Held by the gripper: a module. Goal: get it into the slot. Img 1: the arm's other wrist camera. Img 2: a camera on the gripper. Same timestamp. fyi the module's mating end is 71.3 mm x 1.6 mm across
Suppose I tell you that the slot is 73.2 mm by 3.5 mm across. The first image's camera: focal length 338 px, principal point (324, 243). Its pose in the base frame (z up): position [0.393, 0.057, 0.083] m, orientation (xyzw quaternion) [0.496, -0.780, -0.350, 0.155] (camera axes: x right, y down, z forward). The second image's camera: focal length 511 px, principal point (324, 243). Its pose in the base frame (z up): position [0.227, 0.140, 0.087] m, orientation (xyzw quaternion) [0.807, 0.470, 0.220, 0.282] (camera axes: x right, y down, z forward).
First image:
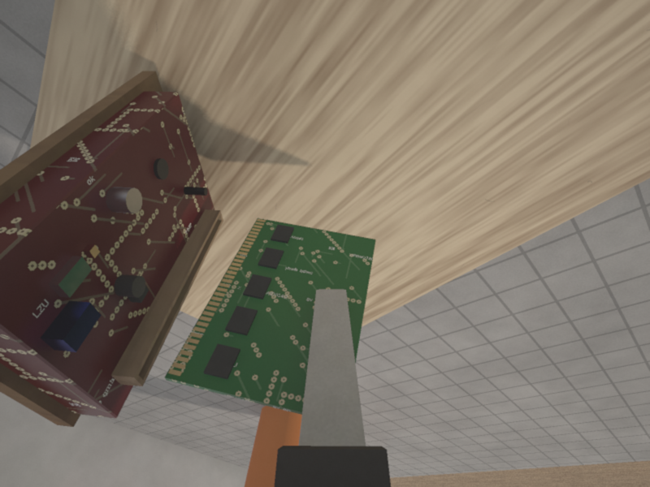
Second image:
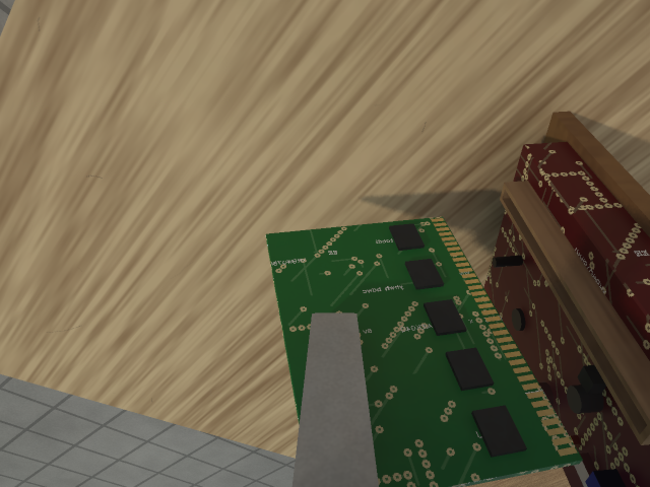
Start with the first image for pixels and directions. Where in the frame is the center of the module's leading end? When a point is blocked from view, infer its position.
(221, 281)
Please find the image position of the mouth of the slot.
(189, 281)
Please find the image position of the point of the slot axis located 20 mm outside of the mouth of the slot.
(241, 285)
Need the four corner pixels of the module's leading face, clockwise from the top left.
(256, 219), (256, 222), (168, 375), (166, 372)
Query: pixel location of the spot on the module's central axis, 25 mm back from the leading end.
(289, 296)
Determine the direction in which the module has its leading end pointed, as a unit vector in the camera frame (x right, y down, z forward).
[-0.98, -0.18, 0.12]
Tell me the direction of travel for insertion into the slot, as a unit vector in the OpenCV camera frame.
[-0.99, -0.06, 0.09]
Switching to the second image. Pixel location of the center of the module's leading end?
(497, 314)
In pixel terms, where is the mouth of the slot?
(557, 285)
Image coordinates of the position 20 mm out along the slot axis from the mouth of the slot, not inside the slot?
(474, 291)
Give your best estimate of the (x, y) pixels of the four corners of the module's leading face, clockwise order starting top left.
(445, 219), (579, 452), (576, 456), (443, 224)
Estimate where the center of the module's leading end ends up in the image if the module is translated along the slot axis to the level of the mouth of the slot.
(557, 309)
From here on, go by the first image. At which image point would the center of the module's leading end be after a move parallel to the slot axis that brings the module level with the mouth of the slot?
(181, 278)
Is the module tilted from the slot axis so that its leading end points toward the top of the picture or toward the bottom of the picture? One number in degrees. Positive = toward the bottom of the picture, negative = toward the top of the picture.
-7
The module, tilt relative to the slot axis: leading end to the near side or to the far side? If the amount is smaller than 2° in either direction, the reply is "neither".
neither
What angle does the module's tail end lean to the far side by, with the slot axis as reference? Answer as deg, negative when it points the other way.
-1
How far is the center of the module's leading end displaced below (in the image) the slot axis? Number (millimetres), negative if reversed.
-0.6
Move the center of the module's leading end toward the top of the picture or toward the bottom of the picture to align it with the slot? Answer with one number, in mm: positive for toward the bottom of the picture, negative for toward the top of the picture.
0.6
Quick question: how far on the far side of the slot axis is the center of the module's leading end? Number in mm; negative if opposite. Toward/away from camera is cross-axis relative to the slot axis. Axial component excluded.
-6.0
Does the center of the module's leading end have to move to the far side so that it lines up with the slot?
yes
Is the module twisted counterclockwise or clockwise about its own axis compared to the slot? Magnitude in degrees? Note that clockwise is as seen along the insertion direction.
1° clockwise
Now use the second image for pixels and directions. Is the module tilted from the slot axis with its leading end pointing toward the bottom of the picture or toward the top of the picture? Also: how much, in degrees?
3° up
